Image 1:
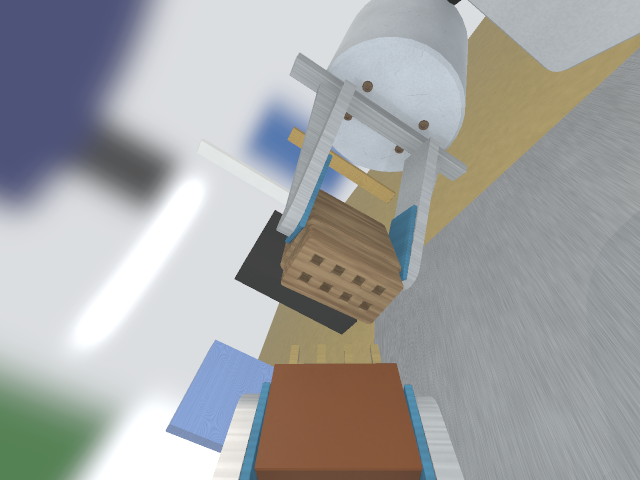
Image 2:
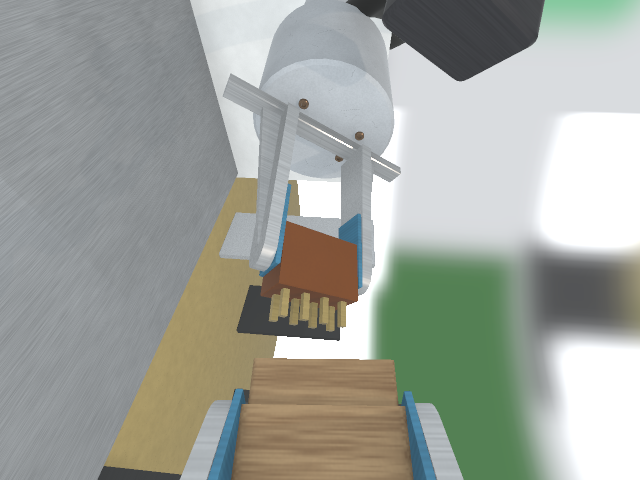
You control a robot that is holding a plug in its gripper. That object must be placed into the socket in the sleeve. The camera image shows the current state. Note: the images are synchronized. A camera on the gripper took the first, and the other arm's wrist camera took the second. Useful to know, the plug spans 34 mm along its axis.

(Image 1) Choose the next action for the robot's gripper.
Roll the plug 32 deg clockwise, as seen from its rear end. Move the plug 3.6 mm right and 15.8 mm closer to the camera. Then guide it straight in.
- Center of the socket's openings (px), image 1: (342, 285)
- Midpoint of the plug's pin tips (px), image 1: (334, 356)
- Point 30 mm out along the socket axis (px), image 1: (348, 362)
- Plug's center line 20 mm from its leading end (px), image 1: (336, 421)
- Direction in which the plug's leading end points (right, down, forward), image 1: [0.01, -0.45, 0.89]
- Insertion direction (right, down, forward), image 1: [0.01, -0.48, 0.88]
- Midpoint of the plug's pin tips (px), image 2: (308, 324)
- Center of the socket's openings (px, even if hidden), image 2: (323, 364)
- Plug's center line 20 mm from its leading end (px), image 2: (311, 272)
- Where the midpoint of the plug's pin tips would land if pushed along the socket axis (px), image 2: (306, 370)
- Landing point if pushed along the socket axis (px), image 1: (333, 320)

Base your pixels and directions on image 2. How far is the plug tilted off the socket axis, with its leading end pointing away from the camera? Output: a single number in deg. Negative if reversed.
1

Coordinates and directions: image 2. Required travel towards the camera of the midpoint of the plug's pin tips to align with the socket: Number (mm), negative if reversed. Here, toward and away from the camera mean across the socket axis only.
15.3

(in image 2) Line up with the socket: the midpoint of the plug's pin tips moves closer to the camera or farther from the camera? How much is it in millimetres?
15.3 mm closer
